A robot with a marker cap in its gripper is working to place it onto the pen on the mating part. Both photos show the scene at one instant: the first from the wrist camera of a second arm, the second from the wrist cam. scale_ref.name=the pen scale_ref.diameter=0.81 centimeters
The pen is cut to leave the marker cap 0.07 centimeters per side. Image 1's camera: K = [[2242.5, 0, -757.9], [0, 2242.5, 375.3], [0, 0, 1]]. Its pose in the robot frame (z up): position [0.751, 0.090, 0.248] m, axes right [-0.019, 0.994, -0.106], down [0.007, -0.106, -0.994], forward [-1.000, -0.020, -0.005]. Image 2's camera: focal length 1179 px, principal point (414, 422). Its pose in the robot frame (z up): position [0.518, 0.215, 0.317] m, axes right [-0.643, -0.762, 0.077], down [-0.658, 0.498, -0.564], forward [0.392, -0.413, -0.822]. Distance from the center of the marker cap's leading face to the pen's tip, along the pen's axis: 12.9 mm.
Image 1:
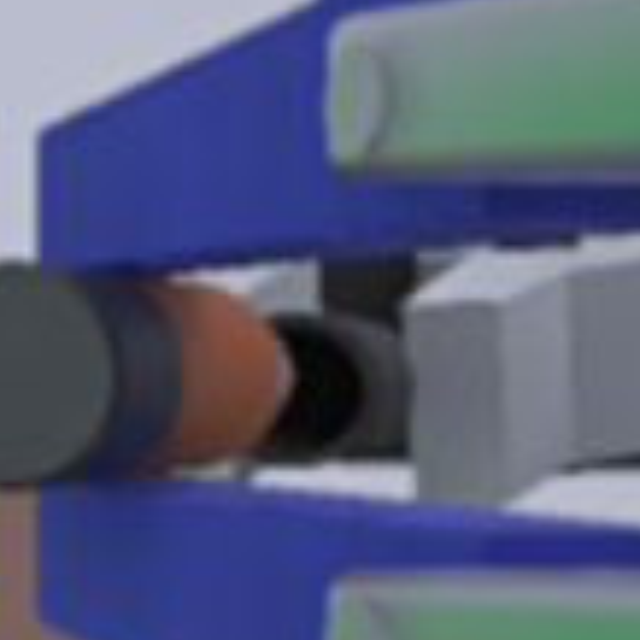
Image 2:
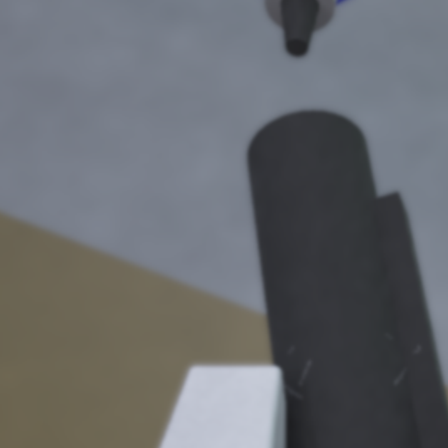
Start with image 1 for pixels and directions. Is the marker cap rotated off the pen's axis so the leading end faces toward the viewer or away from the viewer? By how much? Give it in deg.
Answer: toward, 10°
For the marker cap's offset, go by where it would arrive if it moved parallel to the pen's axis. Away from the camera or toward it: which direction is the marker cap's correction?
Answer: Toward the camera.
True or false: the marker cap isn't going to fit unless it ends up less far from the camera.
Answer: True
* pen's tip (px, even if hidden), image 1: (260, 375)
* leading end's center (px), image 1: (294, 390)
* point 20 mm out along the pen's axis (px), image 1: (344, 375)
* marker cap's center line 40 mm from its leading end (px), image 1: (349, 386)
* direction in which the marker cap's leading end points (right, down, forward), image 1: [-0.52, 0.00, -0.85]
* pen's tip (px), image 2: (296, 48)
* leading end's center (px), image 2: (307, 152)
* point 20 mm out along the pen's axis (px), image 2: (285, 202)
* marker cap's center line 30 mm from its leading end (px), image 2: (350, 420)
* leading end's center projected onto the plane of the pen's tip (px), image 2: (313, 56)
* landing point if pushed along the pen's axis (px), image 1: (236, 391)
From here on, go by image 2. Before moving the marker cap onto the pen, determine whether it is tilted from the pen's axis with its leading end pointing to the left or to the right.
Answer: left
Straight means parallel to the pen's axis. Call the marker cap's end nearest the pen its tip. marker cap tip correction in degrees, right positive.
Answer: 9
